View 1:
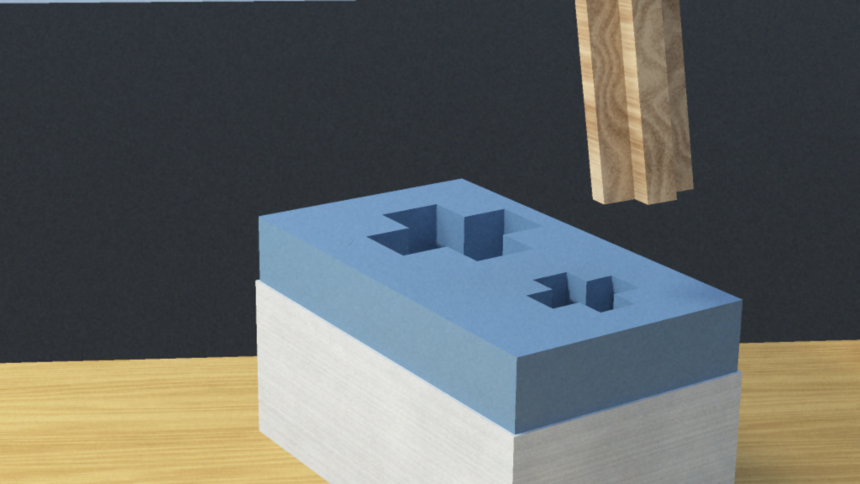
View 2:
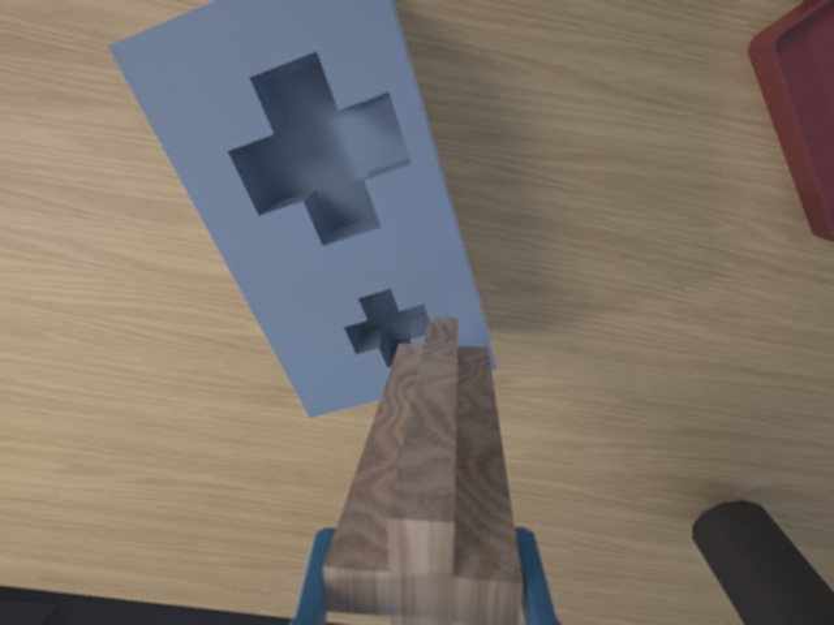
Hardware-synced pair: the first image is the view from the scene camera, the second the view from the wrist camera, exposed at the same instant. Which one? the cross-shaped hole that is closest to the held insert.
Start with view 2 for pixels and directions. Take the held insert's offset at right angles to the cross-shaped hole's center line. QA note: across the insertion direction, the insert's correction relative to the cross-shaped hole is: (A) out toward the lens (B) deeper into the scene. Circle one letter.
B
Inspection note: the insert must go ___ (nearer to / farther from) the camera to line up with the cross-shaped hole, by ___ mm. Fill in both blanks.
Farther from, 6.4 mm
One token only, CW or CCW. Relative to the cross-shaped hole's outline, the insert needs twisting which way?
CCW
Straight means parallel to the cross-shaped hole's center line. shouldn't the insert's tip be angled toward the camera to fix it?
yes
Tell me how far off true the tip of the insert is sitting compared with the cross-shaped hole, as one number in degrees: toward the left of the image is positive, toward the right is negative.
-5°
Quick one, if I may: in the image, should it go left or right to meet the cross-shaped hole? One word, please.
left
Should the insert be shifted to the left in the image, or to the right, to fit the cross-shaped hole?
It should be shifted to the left.
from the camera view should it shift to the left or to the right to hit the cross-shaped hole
to the left
